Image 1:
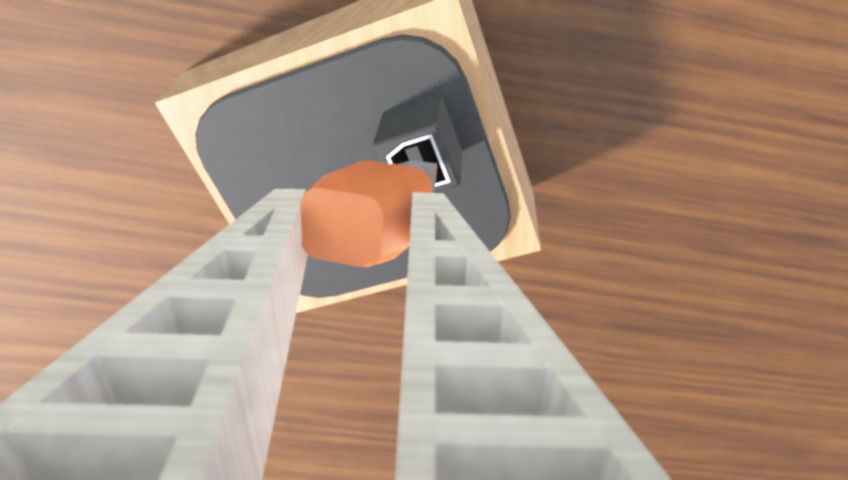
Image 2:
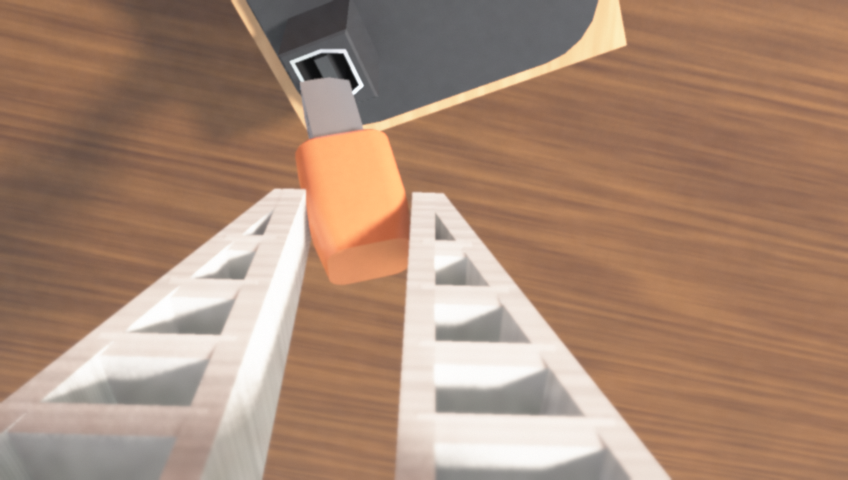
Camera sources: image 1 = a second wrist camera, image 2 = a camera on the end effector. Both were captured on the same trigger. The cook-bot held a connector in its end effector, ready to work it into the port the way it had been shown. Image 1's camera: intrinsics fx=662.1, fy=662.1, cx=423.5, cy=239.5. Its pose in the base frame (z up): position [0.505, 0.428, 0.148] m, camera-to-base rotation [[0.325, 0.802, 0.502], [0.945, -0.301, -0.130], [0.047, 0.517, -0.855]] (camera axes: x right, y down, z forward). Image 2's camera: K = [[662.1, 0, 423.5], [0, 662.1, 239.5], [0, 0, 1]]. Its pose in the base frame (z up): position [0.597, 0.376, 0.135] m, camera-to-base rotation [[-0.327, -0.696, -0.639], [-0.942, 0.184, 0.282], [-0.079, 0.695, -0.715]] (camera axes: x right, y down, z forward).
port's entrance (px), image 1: (417,165)
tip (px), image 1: (414,184)
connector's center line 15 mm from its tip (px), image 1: (382,203)
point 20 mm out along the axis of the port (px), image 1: (406,227)
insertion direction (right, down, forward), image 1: [0.07, -0.55, 0.83]
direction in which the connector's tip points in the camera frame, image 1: [0.30, -0.26, 0.92]
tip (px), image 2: (325,96)
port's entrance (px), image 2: (329,77)
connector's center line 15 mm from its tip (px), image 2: (346,172)
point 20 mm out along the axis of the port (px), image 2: (319,147)
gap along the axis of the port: 6.3 mm
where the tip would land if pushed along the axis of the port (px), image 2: (328,76)
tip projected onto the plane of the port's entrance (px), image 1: (417,166)
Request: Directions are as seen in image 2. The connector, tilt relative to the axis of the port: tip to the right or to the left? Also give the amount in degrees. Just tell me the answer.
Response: 17 deg left
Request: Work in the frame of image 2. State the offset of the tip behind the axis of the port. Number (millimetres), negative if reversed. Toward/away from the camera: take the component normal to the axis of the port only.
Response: -0.2
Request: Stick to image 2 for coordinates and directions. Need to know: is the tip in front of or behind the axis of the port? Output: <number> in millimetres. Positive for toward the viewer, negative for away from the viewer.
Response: 0.2
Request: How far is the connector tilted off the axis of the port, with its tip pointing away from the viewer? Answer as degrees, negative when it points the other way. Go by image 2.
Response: -14
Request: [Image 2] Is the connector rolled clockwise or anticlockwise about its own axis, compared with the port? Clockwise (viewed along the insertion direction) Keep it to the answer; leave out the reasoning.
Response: clockwise
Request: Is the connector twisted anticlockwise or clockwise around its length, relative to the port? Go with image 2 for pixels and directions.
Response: clockwise
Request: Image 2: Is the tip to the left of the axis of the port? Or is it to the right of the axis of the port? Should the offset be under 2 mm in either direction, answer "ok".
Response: ok
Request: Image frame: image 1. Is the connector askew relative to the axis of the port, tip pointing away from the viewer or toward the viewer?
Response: away
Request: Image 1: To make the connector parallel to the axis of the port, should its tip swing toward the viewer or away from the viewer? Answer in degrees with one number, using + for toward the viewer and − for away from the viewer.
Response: 15
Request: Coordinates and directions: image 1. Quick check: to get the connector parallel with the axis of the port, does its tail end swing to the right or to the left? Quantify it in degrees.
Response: 16 deg right
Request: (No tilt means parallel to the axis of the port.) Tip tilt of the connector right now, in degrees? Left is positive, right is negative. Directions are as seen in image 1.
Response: -16°
